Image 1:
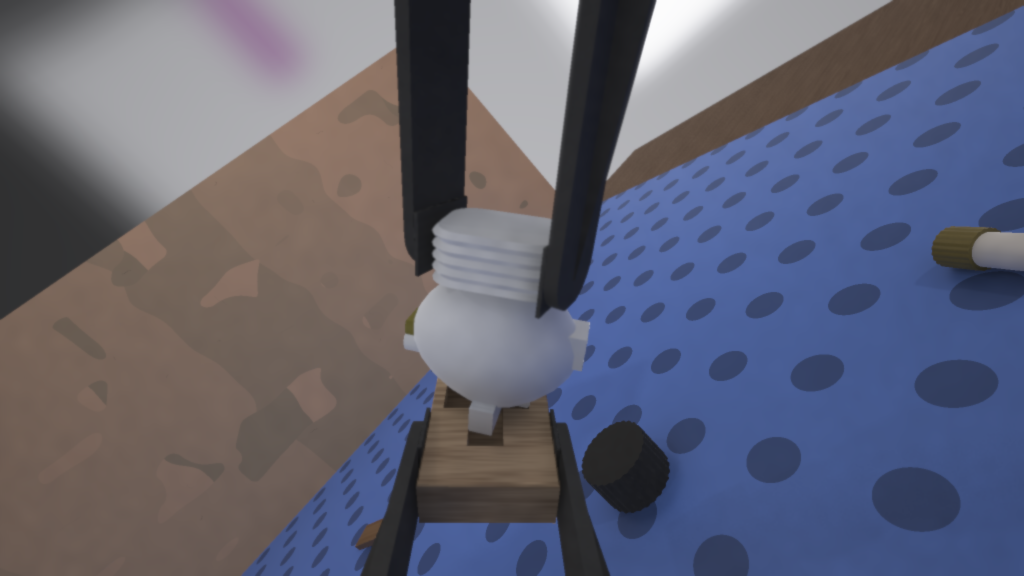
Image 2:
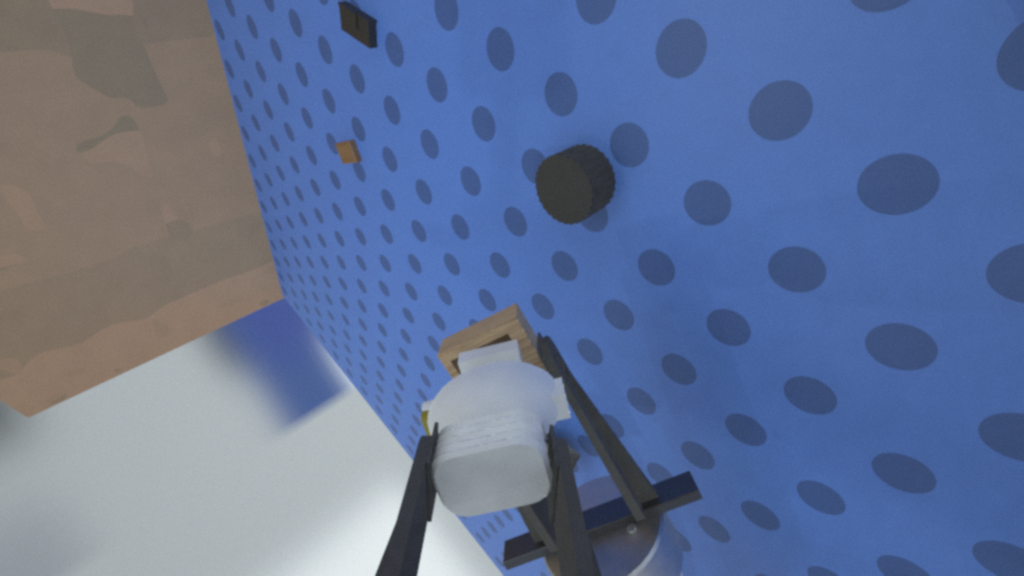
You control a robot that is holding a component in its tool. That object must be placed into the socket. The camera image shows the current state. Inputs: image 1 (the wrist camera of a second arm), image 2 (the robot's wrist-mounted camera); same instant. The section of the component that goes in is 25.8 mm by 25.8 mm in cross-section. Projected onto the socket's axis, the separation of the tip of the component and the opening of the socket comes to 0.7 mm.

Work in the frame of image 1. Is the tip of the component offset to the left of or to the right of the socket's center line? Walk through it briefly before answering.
Tip at (490, 407), socket at (486, 412)
Gap along the axis ≈ 0.7 mm
Pushed straight in, it lands at (490, 409)
Its miss has a component of 4.0 px right
Scale that way ≈ 2.94 px/mm
Offset = 4.0 / 2.94 = 1.4 mm
Final answer: right

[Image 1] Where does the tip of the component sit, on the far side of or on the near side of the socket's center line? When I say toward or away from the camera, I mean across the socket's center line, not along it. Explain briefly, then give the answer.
Image 1: tip at (490, 407), socket at (486, 412)
Image 2: tip at (495, 369), socket at (495, 372)
Let g be the gap along the axis, d the offset away from image 1's camera, and s the offset to the right in image 1
s ≈ 1.3 mm
In image 1 it looks 1.6 mm out along the axis: 0.74 g + 0.68 d = 1.6
In image 2 it looks -1.4 mm out along the axis: 0.54 g - 0.69 d - 0.48 s = -1.4
Solving: g = 0.7 mm, d = 1.6 mm
Final answer: far side

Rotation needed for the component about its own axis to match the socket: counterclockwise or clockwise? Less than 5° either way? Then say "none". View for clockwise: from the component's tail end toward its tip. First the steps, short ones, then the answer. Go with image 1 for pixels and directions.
Across its tip, its midline runs from (456, 400) to (525, 415)
Matched to the socket, that would run from (454, 406) to (525, 409)
So it's rolled about 14° clockwise
Final answer: counterclockwise

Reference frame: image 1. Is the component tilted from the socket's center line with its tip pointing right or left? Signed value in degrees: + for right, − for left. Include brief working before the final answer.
Tip at (490, 407)
50 mm back along its center line: (500, 275)
If it were straight, that would be at (493, 274)
The difference has a component of 6.8 px right
At about 3.44 px/mm, that's 6.8 / 3.44 = 2.0 mm
Its tail end leans asin(2.0 / 50) = 2° that way, so its tip points left
Final answer: -2
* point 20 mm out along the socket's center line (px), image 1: (487, 364)
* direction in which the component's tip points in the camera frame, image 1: [-0.08, 0.89, 0.45]
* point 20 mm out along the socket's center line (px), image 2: (492, 399)
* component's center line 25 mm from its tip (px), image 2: (494, 403)
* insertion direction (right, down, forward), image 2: [0.02, -0.37, 0.93]
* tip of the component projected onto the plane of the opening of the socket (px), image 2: (495, 368)
